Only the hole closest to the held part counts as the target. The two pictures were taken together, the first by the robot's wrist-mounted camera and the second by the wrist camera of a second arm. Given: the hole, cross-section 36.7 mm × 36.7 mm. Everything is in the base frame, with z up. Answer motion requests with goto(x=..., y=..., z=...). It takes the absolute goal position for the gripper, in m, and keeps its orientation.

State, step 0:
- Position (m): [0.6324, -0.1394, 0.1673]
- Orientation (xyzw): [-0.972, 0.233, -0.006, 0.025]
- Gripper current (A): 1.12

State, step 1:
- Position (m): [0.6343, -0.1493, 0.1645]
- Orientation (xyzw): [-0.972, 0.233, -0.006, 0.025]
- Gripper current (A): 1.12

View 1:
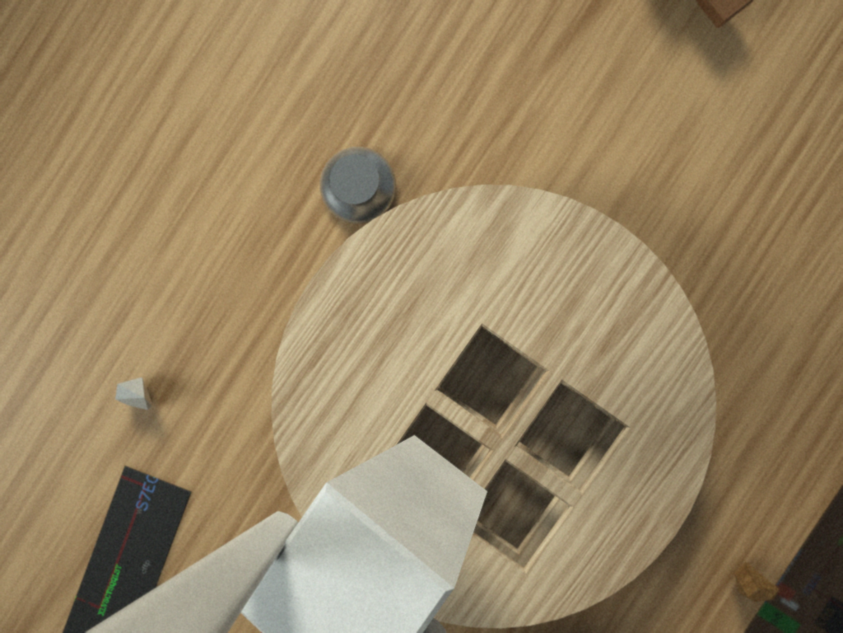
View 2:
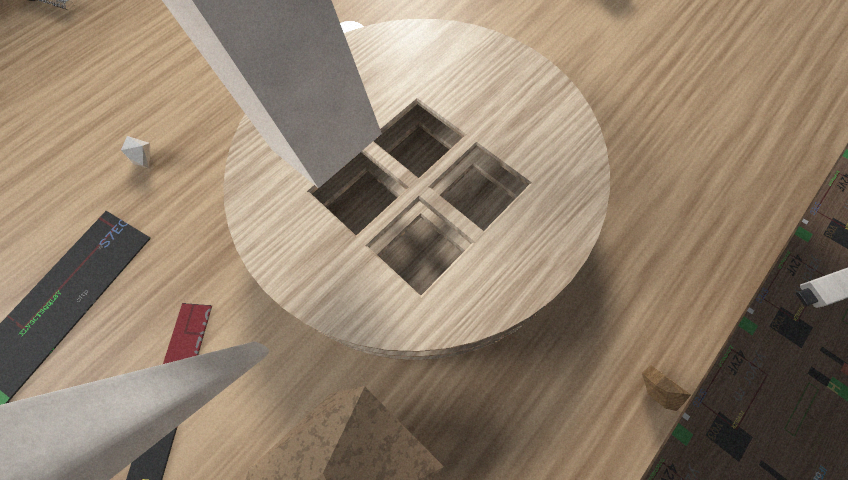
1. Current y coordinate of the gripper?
-0.1493 m
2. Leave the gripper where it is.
goto(x=0.6343, y=-0.1493, z=0.1645)
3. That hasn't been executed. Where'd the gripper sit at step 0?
[0.6324, -0.1394, 0.1673]
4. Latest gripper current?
1.12 A
